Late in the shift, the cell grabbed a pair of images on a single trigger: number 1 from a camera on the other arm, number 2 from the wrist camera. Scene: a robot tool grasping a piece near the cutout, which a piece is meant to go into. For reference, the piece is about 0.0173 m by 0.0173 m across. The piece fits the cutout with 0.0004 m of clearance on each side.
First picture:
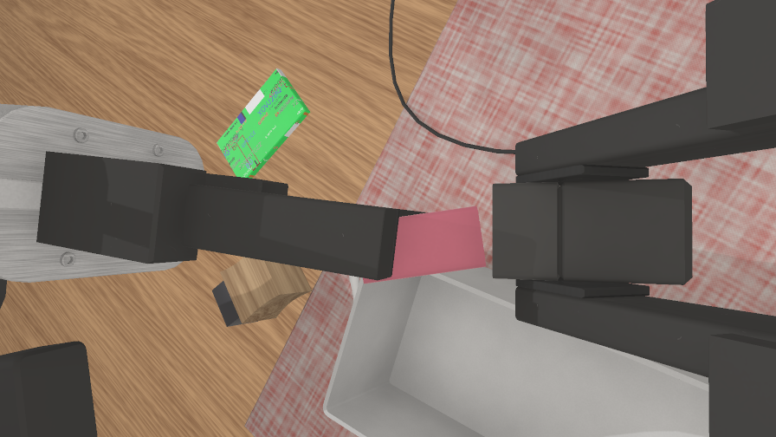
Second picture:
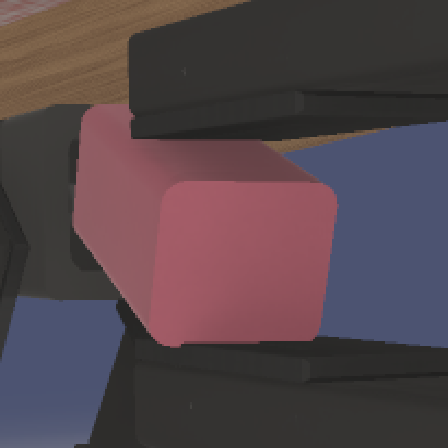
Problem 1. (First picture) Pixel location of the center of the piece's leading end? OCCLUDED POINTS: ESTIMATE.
(477, 236)
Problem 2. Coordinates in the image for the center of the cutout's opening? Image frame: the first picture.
(499, 231)
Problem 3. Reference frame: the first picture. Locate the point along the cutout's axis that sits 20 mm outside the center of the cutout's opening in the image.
(431, 230)
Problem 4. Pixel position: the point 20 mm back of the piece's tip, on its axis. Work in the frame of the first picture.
(410, 246)
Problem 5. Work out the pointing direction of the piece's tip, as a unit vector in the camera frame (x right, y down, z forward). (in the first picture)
[0.99, -0.14, -0.03]
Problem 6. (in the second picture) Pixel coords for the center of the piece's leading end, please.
(146, 173)
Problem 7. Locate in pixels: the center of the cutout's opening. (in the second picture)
(136, 201)
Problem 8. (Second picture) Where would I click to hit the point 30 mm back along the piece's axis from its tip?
(227, 251)
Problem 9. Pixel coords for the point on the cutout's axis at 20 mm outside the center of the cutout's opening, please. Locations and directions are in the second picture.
(210, 196)
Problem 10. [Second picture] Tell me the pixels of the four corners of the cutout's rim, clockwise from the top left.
(67, 131), (200, 131), (203, 271), (70, 273)
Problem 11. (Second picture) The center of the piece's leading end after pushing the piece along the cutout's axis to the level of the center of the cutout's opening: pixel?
(123, 176)
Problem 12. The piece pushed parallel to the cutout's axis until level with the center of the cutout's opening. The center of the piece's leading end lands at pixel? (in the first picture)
(501, 236)
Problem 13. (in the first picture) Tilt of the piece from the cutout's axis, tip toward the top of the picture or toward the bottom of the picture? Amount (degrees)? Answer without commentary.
up, 8.4°
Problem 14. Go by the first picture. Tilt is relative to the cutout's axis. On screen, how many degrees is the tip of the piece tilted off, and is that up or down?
8.4°, up
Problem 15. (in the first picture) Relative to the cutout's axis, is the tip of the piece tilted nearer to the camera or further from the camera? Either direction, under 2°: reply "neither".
further
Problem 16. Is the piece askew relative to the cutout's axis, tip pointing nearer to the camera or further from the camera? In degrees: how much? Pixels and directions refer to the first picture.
further, 18.5°
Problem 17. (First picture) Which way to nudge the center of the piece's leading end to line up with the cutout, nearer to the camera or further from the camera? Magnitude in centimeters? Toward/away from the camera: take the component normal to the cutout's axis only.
nearer, 0.33 cm
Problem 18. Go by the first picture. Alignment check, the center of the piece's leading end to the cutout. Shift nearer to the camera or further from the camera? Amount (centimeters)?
nearer, 0.33 cm
